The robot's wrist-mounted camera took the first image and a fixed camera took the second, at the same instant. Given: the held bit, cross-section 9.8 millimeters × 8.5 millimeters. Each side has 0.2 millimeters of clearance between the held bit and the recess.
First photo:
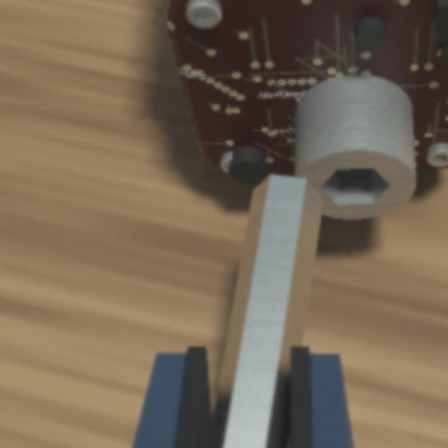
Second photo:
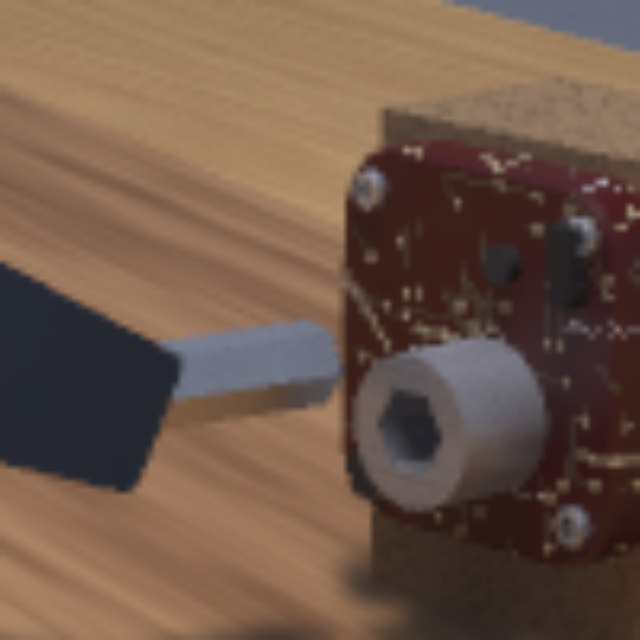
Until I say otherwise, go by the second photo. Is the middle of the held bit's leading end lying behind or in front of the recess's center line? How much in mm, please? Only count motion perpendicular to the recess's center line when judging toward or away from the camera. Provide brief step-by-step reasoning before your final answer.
The second photo: leading end at (320, 361), recess at (409, 432)
The first photo: leading end at (288, 191), recess at (355, 186)
Let g be the gap along the axis, d the offset away from the second photo's camera, and s the offset downward in the second photo
s ≈ -9.7 mm
In the second photo it looks 8.0 mm out along the axis: 0.73 g + 0.69 d + 0.01 s = 8.0
In the first photo it looks -9.2 mm across the axis (right is positive): -0.95 d + 0.32 s = -9.2
Solving: g = 5.0 mm, d = 6.4 mm
So: Behind, 6.4 mm

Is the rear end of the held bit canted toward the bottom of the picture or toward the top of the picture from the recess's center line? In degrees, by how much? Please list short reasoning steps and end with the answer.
Leading end at (320, 361)
10 mm back along its center line: (247, 372)
If it were straight, that would be at (255, 375)
The difference has a component of 4.1 px toward the top of the picture
At about 9.06 px/mm, that's 4.1 / 9.06 = 0.5 mm
Its rear end leans asin(0.5 / 10) = 3° that way, so its leading end points toward the bottom of the picture
So: Up, 3°

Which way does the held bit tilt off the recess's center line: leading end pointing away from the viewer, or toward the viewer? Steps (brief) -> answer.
Leading end at (320, 361)
10 mm back along its center line: (247, 372)
If it were straight, that would be at (255, 375)
The difference has a component of 7.7 px away from the viewer
At about 6.04 px/mm, that's 7.7 / 6.04 = 1.3 mm
Its rear end leans asin(1.3 / 10) = 7° that way, so its leading end points toward the viewer
So: Toward

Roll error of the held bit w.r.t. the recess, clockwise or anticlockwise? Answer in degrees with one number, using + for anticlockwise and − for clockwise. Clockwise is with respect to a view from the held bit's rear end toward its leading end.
-4
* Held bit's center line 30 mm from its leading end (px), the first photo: (256, 391)
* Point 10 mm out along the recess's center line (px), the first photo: (357, 246)
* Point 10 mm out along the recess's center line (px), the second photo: (345, 446)
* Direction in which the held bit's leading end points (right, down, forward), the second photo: [0.82, -0.08, 0.57]
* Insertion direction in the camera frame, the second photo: [0.74, -0.10, 0.67]
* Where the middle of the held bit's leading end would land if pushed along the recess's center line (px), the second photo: (352, 354)
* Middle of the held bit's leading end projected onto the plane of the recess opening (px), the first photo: (289, 160)

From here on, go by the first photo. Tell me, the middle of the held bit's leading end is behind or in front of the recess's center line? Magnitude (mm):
In front, 6.8 mm
